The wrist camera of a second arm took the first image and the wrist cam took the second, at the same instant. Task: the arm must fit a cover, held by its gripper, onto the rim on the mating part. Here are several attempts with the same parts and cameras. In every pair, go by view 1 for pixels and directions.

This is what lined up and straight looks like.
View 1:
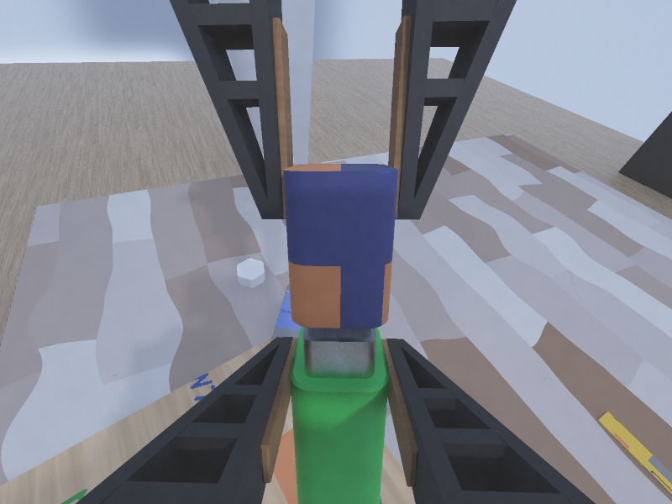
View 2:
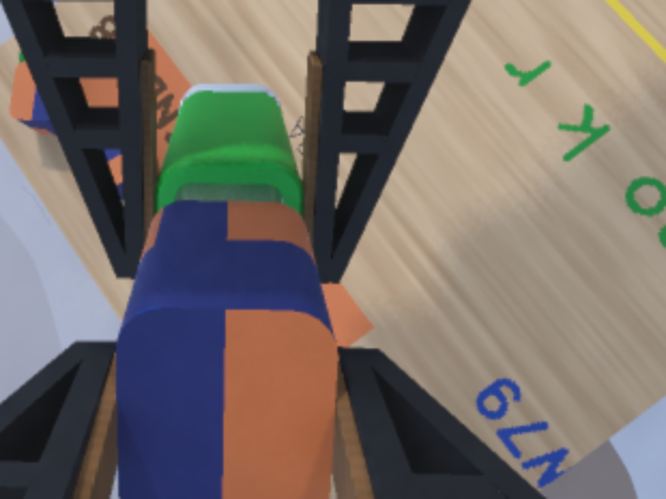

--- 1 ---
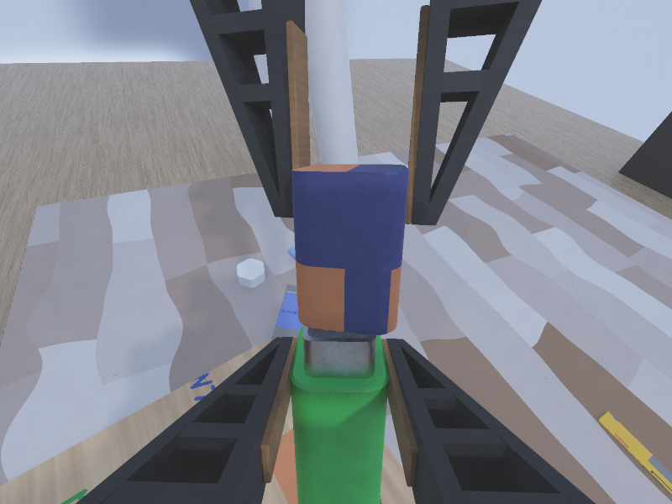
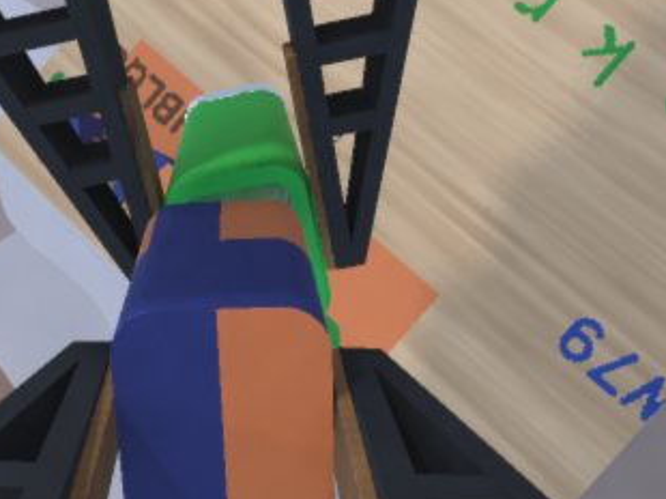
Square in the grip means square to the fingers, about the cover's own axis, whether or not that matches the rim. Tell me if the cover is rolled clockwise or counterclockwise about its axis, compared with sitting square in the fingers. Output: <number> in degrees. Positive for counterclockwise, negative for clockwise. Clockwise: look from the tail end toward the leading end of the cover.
3.7
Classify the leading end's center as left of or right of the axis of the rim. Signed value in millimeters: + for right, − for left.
2.5
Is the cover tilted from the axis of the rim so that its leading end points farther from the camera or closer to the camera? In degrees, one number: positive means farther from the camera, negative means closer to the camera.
0.0

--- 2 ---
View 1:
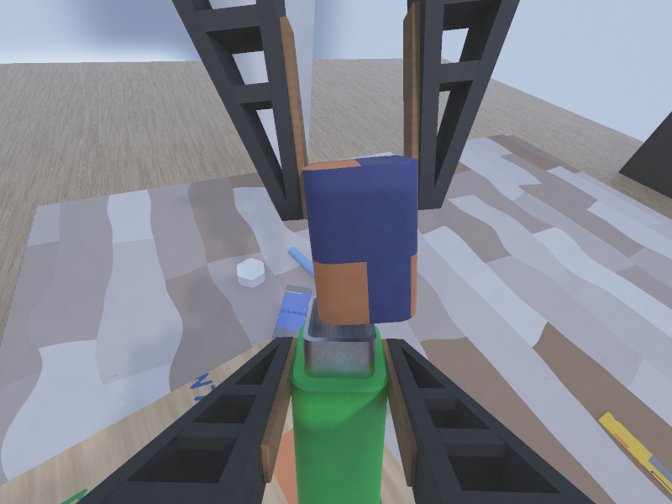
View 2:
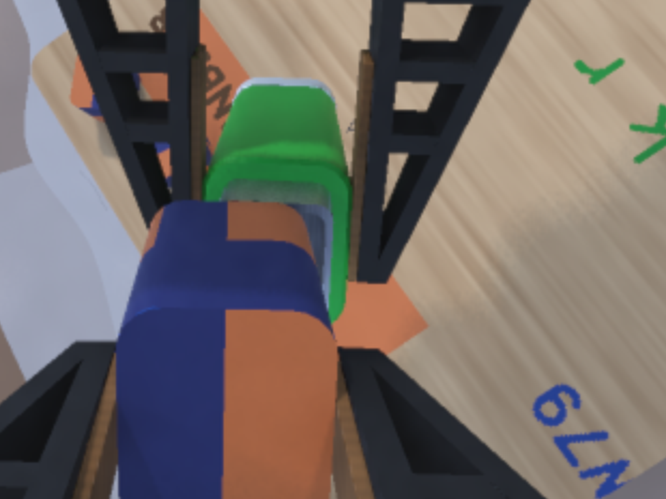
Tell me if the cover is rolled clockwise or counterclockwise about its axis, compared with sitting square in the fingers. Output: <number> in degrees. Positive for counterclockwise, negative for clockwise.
0.0
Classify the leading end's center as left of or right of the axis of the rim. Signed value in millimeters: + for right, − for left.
5.0
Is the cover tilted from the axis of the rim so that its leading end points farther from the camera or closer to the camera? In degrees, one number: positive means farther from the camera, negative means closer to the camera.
1.1

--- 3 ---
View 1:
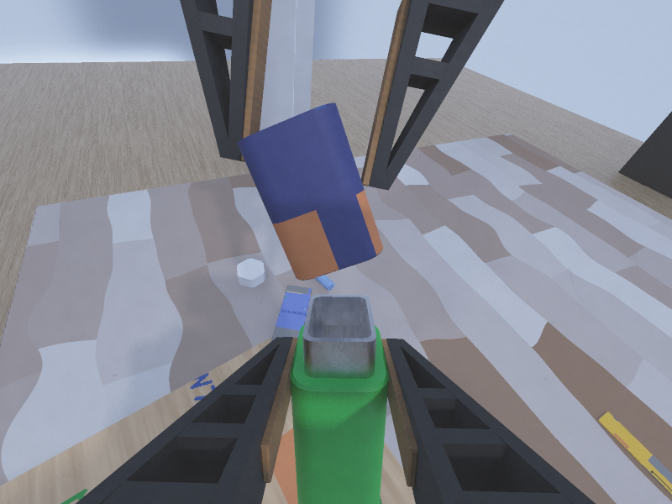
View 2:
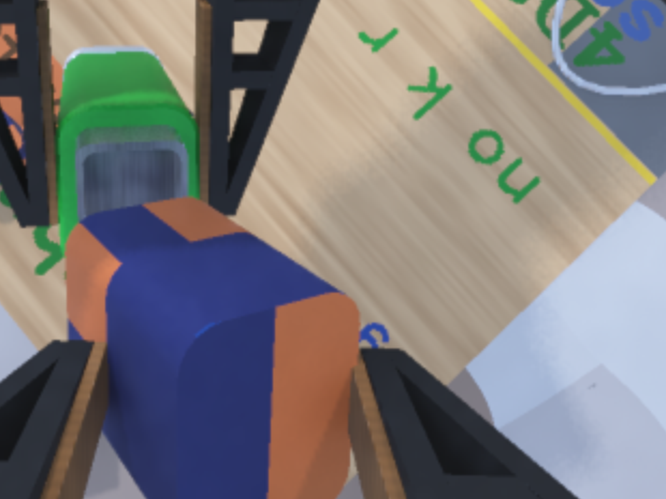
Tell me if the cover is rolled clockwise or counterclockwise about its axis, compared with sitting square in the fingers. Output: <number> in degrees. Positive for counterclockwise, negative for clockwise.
-0.4
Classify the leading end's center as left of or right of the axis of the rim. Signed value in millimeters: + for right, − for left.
0.0
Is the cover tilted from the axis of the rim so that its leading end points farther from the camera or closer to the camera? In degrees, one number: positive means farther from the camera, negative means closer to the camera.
-1.1
